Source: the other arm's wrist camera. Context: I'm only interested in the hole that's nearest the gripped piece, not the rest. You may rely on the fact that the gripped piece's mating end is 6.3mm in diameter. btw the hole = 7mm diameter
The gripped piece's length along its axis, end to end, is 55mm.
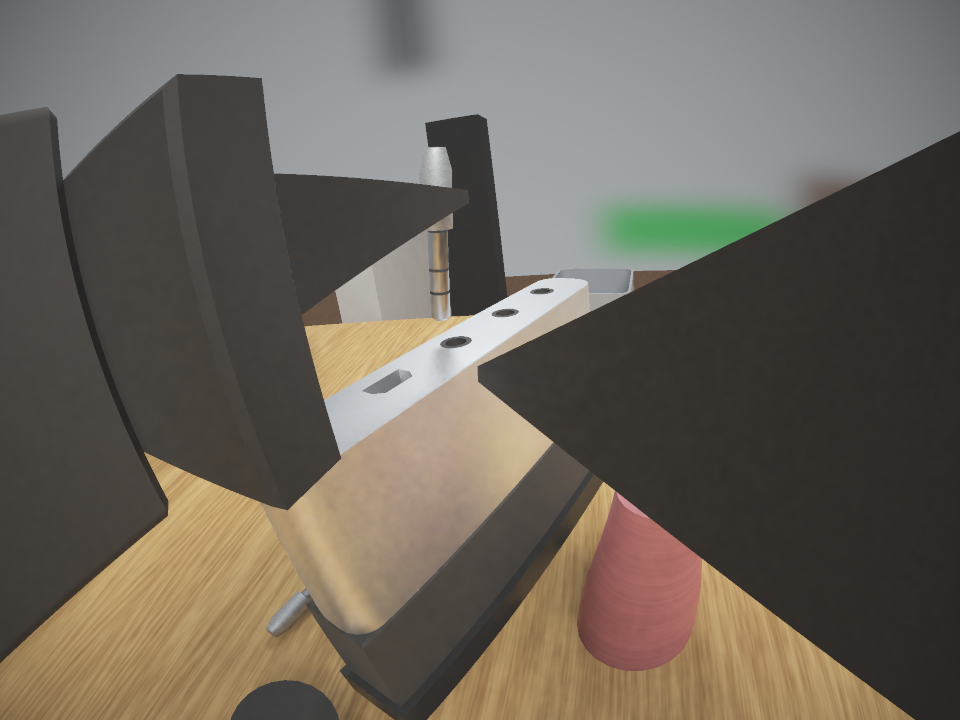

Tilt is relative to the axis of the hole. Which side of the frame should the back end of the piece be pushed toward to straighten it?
Left

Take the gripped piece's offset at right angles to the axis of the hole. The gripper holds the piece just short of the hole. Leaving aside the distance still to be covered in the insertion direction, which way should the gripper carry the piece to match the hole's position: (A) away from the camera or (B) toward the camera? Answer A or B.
B

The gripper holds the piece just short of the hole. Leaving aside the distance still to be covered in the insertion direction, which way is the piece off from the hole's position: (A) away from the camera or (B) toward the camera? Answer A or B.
A

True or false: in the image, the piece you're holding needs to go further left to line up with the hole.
False

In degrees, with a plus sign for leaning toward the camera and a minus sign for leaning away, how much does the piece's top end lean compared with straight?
+3.3°
